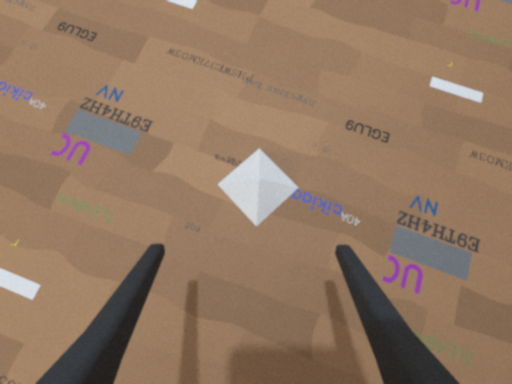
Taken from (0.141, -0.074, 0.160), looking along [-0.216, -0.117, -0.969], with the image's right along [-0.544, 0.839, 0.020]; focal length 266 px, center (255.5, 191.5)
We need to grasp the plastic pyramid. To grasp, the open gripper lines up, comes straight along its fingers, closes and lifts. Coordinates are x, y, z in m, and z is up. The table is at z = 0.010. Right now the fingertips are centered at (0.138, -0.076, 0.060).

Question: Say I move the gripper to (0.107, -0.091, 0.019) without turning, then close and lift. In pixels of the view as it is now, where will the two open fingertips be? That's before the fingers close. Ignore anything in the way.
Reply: (199, 188) and (314, 189)

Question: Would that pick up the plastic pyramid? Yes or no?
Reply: No

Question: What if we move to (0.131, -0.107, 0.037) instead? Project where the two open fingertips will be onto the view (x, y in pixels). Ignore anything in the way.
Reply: (134, 200) and (268, 201)

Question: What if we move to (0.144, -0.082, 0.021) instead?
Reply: (171, 255) and (295, 255)

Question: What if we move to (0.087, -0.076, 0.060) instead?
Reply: (241, 142) and (394, 143)

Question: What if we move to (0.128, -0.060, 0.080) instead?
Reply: (206, 246) and (417, 247)

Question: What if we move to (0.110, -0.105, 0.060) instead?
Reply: (148, 150) and (304, 152)

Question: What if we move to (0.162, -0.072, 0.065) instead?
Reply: (121, 317) and (313, 317)

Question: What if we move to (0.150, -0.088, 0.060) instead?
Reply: (116, 260) and (290, 260)
